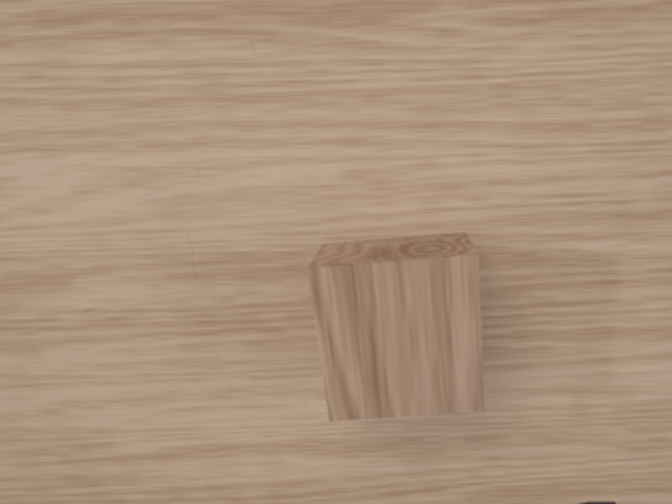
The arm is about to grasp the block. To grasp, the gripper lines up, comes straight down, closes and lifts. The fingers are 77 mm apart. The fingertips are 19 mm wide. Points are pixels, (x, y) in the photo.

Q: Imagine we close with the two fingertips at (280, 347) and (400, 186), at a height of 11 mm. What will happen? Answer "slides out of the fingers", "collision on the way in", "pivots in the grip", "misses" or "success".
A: slides out of the fingers
